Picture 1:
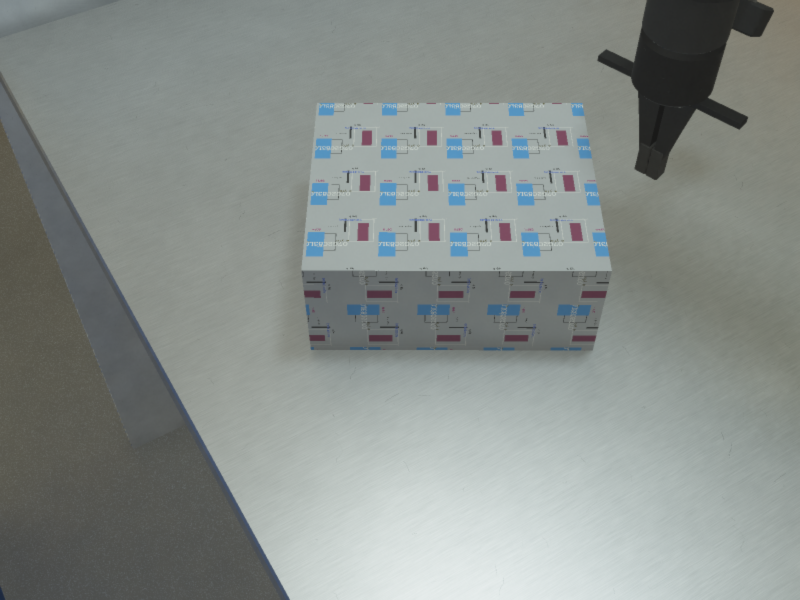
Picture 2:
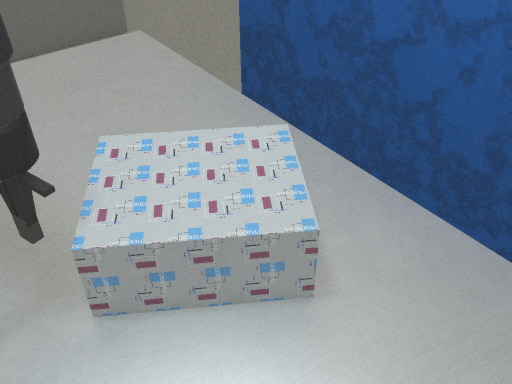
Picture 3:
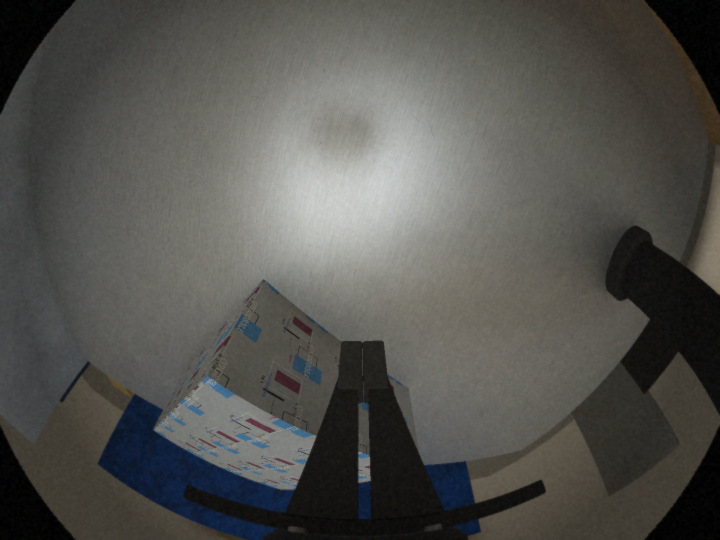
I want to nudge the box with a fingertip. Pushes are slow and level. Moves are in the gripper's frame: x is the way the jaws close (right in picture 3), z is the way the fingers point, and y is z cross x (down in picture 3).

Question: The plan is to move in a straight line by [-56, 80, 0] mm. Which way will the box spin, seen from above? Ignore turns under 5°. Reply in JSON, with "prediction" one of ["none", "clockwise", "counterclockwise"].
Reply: {"prediction": "none"}
